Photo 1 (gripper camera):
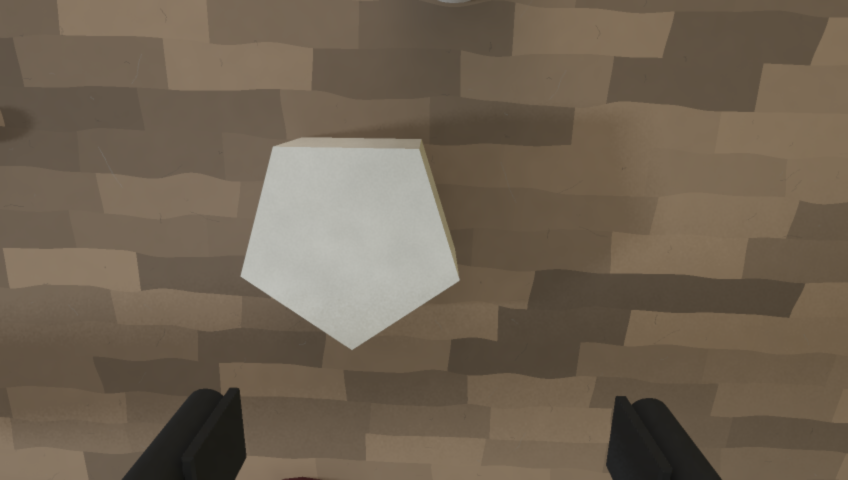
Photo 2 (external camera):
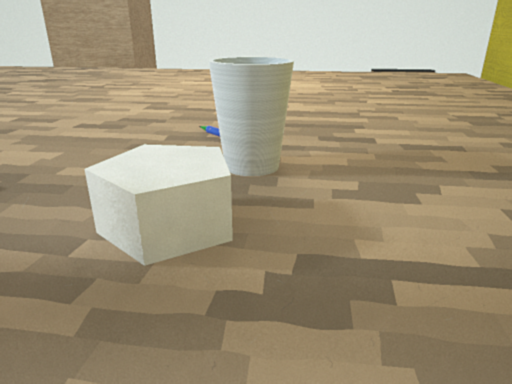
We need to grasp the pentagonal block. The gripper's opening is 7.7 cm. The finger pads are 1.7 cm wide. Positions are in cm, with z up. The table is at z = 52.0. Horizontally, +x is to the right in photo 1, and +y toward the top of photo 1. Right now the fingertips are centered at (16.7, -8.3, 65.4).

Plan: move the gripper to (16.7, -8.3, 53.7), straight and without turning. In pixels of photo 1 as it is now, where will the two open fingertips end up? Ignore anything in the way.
(341, 253) and (517, 257)

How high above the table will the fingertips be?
1.7 cm

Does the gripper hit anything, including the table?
Yes.
